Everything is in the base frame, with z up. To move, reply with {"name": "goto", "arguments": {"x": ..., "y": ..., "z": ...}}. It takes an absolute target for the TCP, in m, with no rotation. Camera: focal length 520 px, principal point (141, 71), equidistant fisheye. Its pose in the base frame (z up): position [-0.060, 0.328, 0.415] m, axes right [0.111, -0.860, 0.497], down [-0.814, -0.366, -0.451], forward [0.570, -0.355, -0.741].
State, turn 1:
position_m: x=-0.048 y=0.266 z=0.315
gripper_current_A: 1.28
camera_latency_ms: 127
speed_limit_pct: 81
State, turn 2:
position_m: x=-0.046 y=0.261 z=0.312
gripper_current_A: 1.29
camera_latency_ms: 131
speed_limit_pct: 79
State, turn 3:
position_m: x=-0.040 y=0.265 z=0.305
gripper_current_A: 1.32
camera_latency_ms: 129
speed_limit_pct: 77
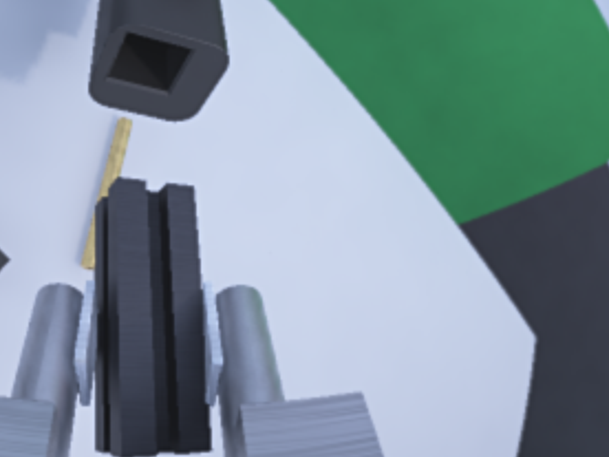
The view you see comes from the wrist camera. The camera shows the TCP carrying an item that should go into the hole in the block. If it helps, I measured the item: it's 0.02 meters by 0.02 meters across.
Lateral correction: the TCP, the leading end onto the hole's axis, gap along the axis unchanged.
{"name": "goto", "arguments": {"x": -0.039, "y": 0.266, "z": 0.308}}

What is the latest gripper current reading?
1.32 A

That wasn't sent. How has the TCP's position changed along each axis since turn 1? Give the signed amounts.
x=0.008 y=-0.001 z=-0.010

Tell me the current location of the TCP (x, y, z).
x=-0.040 y=0.265 z=0.305
